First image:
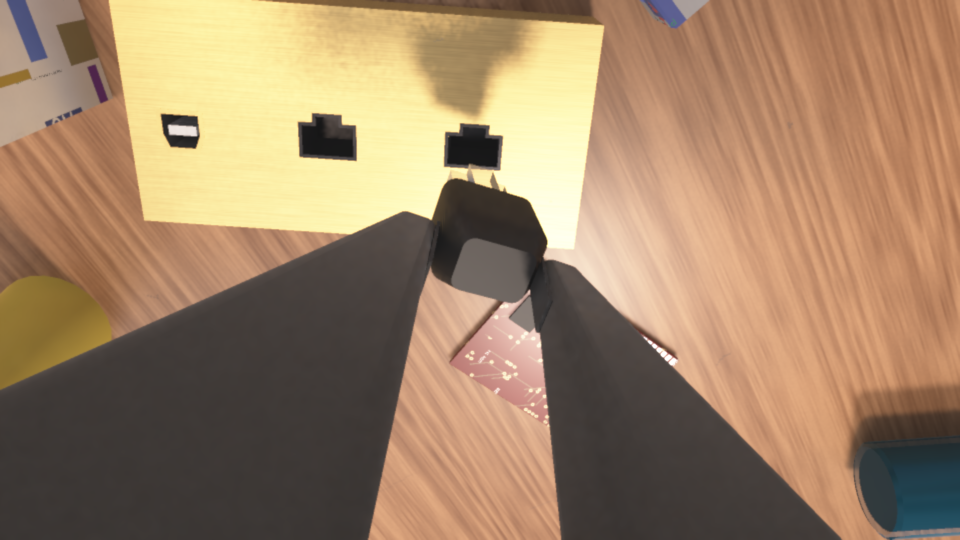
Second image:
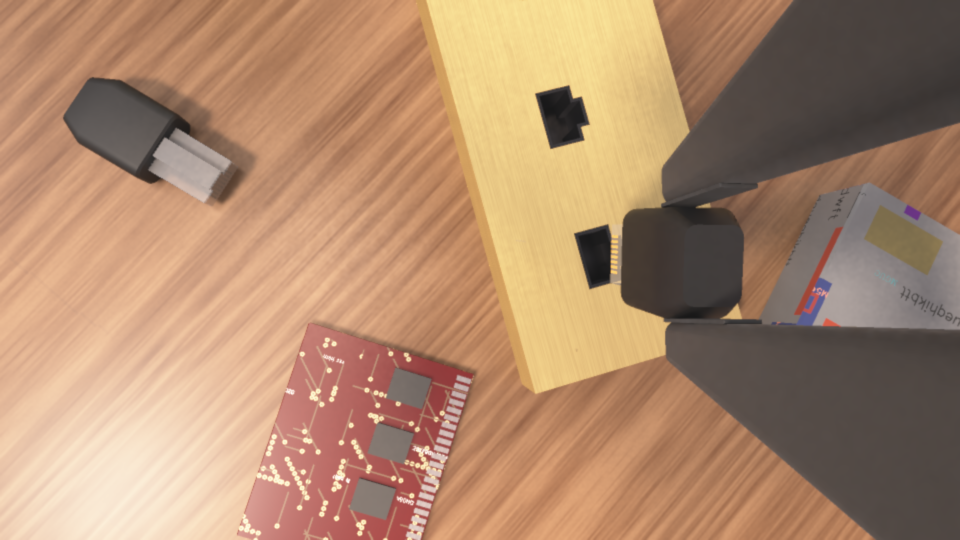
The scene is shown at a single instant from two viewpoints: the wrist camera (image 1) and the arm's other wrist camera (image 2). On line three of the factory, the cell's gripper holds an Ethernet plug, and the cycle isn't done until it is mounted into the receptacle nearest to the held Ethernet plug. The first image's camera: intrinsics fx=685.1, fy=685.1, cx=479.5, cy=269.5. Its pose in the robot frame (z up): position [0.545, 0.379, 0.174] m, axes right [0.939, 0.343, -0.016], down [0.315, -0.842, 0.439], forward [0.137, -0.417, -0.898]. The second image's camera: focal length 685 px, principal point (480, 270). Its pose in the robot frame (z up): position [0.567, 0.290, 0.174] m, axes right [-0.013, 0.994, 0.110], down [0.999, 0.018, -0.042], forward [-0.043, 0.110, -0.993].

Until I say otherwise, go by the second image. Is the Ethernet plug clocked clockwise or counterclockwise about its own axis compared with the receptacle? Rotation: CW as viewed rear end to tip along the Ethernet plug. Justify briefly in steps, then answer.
Across its tip, its midline runs from (626, 282) to (627, 224)
Matched to the receptacle, that would run from (633, 281) to (620, 225)
So it's rolled about 15° clockwise
Answer: Clockwise
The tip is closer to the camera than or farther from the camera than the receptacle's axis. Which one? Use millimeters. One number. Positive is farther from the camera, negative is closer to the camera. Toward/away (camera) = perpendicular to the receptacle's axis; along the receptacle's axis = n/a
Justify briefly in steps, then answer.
The second image: tip at (626, 253), receptacle at (598, 256)
The first image: tip at (472, 191), receptacle at (473, 151)
Let g be the gap along the axis, d the offset away from the second image's camera, and s the offset downward in the second image
s ≈ 0.7 mm
In the second image it looks 5.5 mm out along the axis: 0.28 g + 0.96 d - 0.01 s = 5.5
In the first image it looks 8.1 mm out along the axis: 0.28 g - 0.96 d + 0.04 s = 8.1
Solving: g = 24.2 mm, d = -1.3 mm
Answer: -1.3
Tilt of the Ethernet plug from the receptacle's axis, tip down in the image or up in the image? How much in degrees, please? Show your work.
Tip at (626, 253)
30 mm back along its center line: (694, 263)
If it were straight, that would be at (688, 241)
The difference has a component of 22.6 px down in the image
At about 6.41 px/mm, that's 22.6 / 6.41 = 3.5 mm
Its rear end leans asin(3.5 / 30) = 7° that way, so its tip points up in the image
Answer: 7° up
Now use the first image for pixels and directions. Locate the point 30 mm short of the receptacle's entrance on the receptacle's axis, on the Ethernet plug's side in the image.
(469, 195)
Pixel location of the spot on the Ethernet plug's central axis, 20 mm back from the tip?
(482, 230)
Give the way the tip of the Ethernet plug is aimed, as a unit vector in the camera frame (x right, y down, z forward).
[-0.10, -0.45, 0.89]
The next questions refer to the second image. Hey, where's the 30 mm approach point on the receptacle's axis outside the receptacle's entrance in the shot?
(643, 246)
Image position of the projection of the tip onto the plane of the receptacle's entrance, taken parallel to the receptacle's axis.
(593, 260)
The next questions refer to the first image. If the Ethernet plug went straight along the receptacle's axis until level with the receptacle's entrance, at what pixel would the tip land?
(475, 157)
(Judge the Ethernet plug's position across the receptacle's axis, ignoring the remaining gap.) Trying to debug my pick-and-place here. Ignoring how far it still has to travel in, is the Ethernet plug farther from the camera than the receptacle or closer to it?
Farther
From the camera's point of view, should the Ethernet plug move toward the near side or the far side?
Toward the near side.
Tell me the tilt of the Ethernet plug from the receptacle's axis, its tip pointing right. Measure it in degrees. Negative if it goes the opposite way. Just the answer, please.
-7
